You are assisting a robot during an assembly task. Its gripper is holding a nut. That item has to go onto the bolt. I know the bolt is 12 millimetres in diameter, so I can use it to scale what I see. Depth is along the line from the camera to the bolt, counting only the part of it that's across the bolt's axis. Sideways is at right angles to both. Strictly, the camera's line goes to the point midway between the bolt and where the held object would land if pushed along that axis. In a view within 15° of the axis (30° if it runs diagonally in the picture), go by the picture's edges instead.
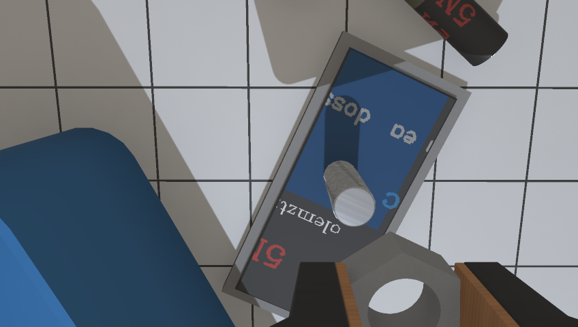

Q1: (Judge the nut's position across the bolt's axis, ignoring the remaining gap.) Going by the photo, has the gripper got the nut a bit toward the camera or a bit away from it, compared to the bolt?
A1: A bit away from the camera, 4.0 mm.
